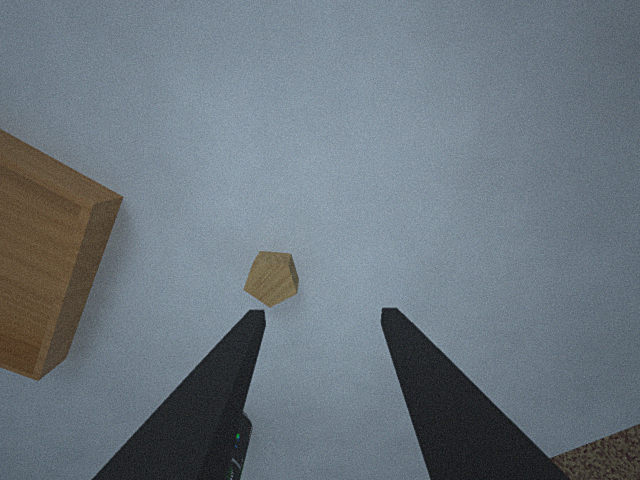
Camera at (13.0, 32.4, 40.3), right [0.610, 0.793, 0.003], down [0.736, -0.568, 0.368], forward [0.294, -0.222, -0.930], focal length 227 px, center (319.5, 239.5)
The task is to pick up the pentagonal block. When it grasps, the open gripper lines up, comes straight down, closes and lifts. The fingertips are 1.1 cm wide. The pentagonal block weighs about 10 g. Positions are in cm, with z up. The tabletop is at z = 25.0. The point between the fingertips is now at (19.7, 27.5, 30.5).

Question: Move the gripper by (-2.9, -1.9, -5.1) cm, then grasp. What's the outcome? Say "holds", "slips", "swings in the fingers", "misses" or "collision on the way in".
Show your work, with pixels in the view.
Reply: Open fingertips: (233, 256) and (319, 255)
Their height above the table: 0.5 cm
Way in: clear.
The fingers overlap it by 1.4 cm from their tips.
Width at the pads: 2.7 cm
Once gripped, the pads press on it about 20° from head-on.
Weight: about 10 g
Center of mass: (272, 277), 1.4 cm horizontally from the middle of where it's gripped
The pads can hold that.
Answer: holds
